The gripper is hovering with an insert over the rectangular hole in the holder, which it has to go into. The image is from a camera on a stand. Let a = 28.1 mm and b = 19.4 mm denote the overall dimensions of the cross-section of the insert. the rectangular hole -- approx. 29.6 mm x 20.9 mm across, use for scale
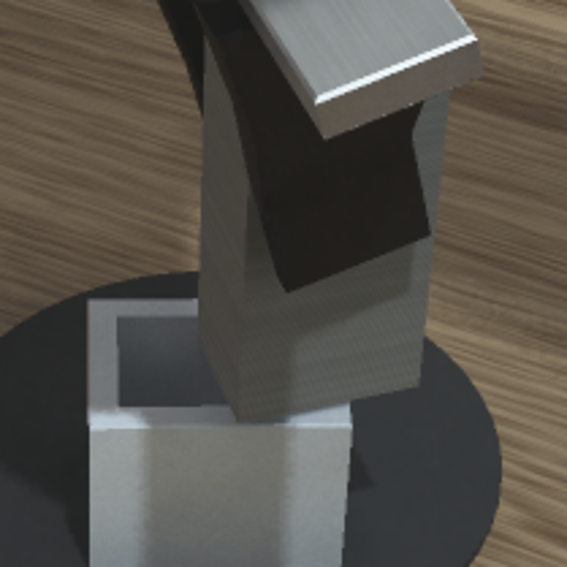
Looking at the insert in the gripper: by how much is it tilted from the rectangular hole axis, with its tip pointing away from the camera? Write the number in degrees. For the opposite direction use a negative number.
+1.9

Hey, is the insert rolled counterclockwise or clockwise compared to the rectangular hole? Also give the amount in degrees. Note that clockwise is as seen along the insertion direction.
counterclockwise, 15.7°

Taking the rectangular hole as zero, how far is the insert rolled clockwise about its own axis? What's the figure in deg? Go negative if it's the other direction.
-15.7

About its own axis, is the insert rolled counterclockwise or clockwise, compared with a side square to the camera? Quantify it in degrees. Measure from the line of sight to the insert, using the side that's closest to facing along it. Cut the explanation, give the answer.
counterclockwise, 22.2°

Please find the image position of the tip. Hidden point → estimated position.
x=306, y=361

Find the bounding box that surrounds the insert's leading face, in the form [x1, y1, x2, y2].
[197, 303, 418, 423]

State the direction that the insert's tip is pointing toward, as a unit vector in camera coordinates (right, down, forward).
[0.01, 0.74, 0.68]

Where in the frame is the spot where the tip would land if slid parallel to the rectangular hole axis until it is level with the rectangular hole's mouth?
x=306, y=370

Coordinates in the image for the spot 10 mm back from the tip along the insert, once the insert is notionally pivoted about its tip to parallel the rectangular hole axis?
x=310, y=310

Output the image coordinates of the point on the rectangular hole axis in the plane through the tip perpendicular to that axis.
x=216, y=351
